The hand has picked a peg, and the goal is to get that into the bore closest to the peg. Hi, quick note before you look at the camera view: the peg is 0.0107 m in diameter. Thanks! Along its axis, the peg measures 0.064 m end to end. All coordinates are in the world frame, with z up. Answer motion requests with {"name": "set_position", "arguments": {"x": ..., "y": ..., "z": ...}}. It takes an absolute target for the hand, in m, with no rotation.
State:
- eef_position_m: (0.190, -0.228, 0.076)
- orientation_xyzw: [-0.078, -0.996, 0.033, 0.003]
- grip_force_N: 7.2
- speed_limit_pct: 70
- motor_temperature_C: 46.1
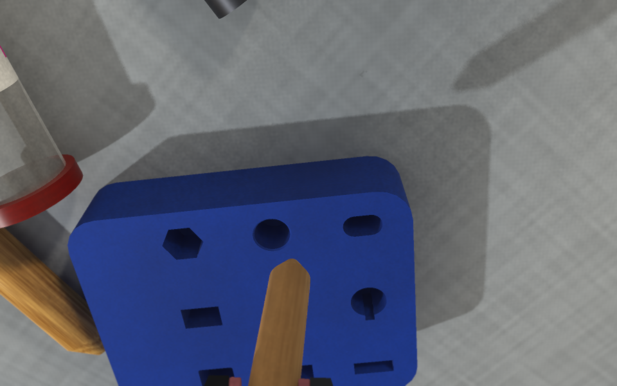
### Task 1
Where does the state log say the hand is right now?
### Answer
(0.190, -0.228, 0.076)

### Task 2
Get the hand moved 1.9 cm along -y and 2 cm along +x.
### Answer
{"name": "set_position", "arguments": {"x": 0.210, "y": -0.247, "z": 0.076}}
